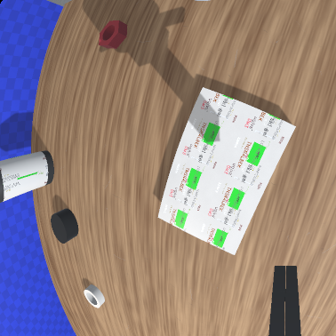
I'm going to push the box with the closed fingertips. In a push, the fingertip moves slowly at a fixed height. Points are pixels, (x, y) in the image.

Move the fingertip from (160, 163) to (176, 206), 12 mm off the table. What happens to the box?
It slides, and turns counterclockwise by about 15° (seen from above).

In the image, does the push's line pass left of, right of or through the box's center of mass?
Left of it

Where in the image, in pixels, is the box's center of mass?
(220, 173)
